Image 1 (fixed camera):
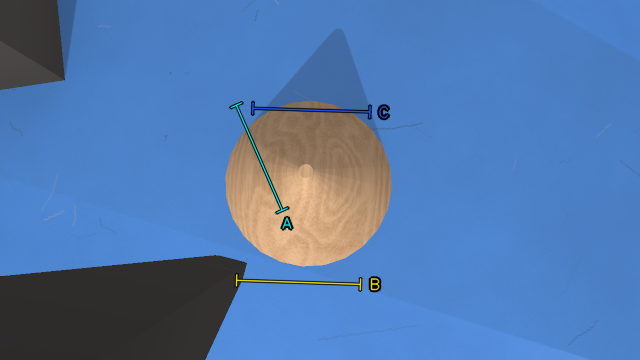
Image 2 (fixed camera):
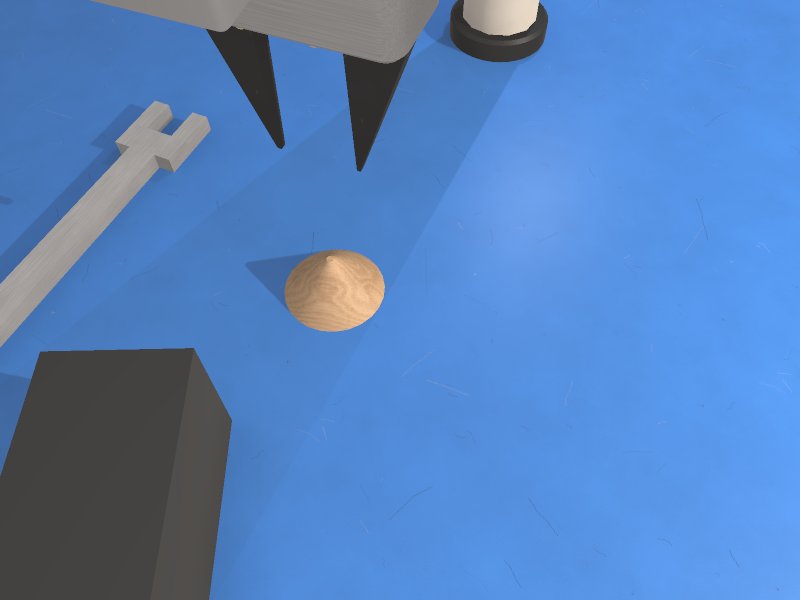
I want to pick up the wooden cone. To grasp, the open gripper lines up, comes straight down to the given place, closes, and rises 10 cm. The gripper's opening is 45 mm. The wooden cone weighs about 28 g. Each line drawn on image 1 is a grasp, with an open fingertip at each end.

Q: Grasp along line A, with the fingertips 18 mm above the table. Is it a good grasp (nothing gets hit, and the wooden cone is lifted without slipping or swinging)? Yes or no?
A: No
